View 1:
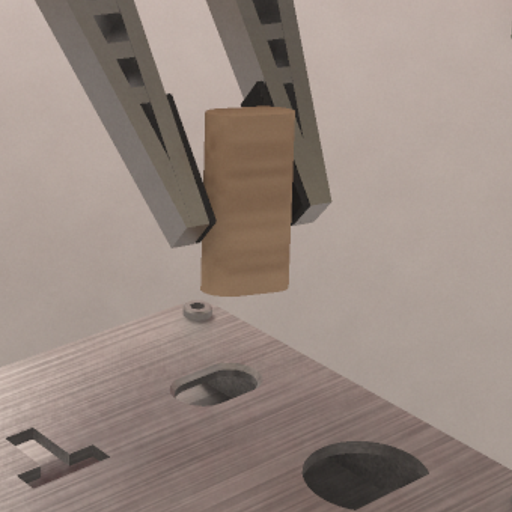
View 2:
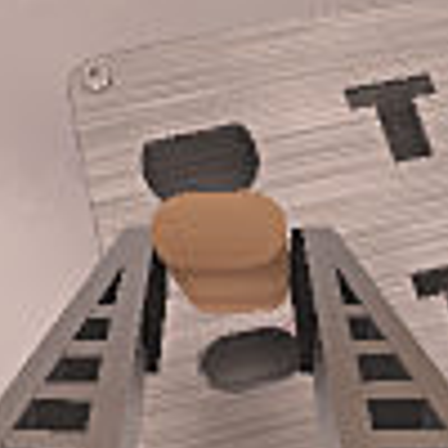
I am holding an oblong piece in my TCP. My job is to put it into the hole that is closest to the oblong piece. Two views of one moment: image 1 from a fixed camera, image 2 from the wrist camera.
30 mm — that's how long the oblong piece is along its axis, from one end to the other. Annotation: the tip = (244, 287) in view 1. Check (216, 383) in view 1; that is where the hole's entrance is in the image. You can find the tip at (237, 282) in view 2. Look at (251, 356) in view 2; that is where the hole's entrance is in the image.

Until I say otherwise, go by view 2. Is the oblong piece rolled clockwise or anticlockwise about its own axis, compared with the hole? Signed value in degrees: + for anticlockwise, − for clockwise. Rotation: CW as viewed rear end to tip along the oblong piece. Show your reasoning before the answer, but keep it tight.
Across its tip, its midline runs from (184, 283) to (292, 281)
Matched to the hole, that would run from (185, 296) to (290, 268)
So it's rolled about 14° clockwise
Final answer: -14

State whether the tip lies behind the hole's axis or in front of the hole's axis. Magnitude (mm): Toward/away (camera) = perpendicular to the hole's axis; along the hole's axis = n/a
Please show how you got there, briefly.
View 2: tip at (237, 282), hole at (251, 356)
View 1: tip at (244, 287), hole at (216, 383)
Let g be the gap along the axis, d the offset away from view 2's camera, and s the offset to the right in view 2
s ≈ -2.5 mm
In view 2 it looks 10.2 mm out along the axis: 0.31 g + 0.95 d + 0.02 s = 10.2
In view 1 it looks 16.1 mm out along the axis: 0.87 g - 0.45 d - 0.21 s = 16.1
Solving: g = 20.1 mm, d = 4.2 mm
Final answer: Behind, 4.2 mm

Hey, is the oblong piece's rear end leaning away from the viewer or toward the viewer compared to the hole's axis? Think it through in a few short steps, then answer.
Tip at (237, 282)
20 mm back along its center line: (225, 249)
If it were straight, that would be at (239, 222)
The difference has a component of 26.6 px toward the viewer
At about 7.41 px/mm, that's 26.6 / 7.41 = 3.6 mm
Its rear end leans asin(3.6 / 20) = 10° that way, so its tip points away from the viewer
Final answer: Toward

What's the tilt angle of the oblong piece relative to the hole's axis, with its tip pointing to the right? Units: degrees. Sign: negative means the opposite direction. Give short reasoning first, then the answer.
Tip at (237, 282)
20 mm back along its center line: (225, 249)
If it were straight, that would be at (239, 222)
The difference has a component of 12.5 px to the left
At about 8.14 px/mm, that's 12.5 / 8.14 = 1.5 mm
Its rear end leans asin(1.5 / 20) = 4° that way, so its tip points to the right
Final answer: 4
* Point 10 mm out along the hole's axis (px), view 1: (218, 332)
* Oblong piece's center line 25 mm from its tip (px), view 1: (249, 140)
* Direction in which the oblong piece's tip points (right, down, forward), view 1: [-0.02, 0.98, 0.18]
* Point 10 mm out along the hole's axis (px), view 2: (252, 335)
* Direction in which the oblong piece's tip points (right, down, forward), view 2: [0.05, 0.21, 0.98]
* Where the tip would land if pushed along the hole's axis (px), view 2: (237, 329)
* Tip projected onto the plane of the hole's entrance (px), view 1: (240, 393)

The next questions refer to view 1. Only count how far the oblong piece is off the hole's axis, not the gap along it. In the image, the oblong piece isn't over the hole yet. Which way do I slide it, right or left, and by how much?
Left, 4.1 mm
